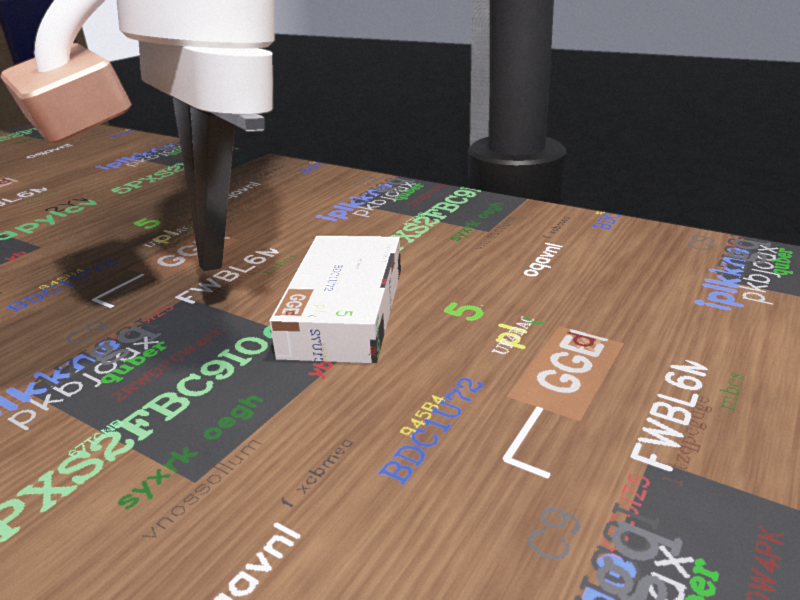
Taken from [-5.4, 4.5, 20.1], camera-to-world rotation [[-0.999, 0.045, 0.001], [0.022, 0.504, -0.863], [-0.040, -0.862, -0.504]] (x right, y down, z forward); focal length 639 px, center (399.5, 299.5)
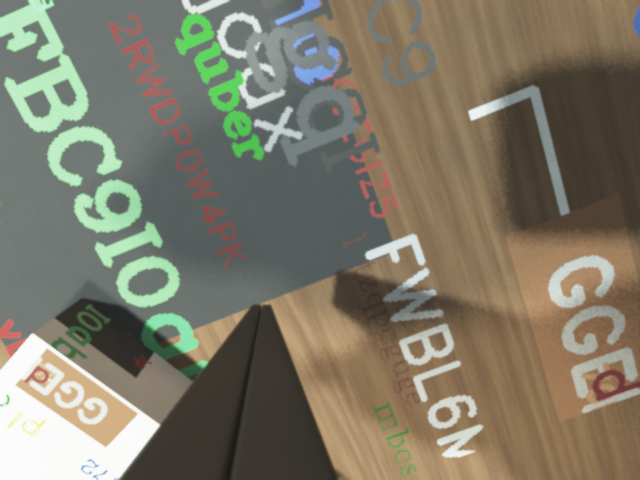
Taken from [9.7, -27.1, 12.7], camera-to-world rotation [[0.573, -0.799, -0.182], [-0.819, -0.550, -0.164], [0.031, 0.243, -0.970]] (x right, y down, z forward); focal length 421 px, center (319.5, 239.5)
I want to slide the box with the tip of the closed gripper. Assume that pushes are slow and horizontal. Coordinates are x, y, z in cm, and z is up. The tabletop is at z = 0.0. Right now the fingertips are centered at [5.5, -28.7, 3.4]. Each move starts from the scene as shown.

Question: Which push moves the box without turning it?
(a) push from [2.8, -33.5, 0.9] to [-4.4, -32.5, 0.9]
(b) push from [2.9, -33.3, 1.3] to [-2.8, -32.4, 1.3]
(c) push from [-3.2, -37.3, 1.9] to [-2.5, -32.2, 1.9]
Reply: (c)

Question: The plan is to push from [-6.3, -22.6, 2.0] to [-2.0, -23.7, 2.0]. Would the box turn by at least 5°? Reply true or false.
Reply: true

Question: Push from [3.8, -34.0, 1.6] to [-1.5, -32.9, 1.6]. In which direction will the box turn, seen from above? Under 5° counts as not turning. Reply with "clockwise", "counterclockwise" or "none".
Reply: clockwise

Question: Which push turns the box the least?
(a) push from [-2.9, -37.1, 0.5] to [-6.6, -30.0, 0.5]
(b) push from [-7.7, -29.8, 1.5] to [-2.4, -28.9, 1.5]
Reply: (b)

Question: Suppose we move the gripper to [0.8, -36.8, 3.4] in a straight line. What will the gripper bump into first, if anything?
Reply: Nothing

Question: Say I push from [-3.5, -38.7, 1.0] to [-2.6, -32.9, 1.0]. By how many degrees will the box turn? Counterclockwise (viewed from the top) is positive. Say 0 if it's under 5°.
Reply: 0

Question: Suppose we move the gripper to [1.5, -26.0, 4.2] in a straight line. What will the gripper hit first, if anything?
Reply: Nothing

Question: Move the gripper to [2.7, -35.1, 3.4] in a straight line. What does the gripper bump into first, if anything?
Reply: Nothing

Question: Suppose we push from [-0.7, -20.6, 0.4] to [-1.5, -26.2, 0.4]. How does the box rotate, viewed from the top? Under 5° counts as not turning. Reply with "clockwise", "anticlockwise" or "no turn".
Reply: no turn

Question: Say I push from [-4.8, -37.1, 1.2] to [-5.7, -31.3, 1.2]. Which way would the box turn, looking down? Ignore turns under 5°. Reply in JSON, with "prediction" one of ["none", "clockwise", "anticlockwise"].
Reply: {"prediction": "clockwise"}
